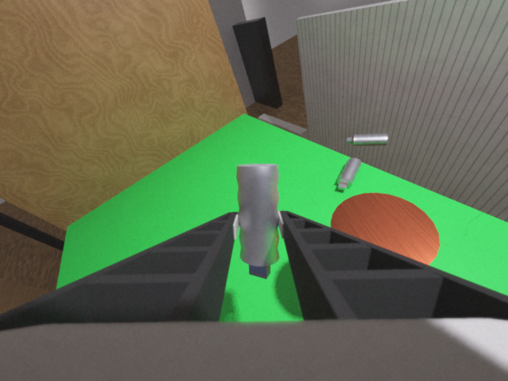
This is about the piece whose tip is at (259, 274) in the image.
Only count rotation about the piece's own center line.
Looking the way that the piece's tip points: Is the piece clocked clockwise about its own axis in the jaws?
Yes
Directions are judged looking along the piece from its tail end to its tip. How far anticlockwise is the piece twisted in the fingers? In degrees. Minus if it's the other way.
-26
